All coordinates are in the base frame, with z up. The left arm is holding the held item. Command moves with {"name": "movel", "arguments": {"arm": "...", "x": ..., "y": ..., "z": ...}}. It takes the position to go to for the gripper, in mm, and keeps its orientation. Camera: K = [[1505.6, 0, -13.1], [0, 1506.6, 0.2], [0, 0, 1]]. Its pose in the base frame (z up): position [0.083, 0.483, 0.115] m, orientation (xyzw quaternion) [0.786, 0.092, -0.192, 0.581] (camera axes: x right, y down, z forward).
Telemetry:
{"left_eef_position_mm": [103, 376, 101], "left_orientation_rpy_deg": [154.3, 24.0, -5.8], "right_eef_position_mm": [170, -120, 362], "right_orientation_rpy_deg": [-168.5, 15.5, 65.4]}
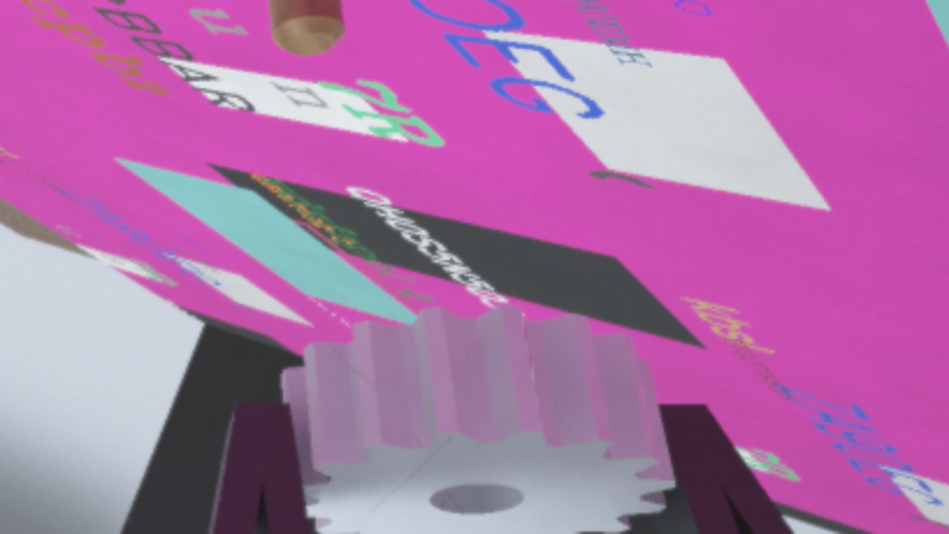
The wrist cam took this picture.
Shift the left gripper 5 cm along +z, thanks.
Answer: {"name": "movel", "arguments": {"arm": "left", "x": 103, "y": 376, "z": 151}}
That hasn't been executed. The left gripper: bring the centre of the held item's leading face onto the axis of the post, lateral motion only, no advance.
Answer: {"name": "movel", "arguments": {"arm": "left", "x": 96, "y": 378, "z": 104}}
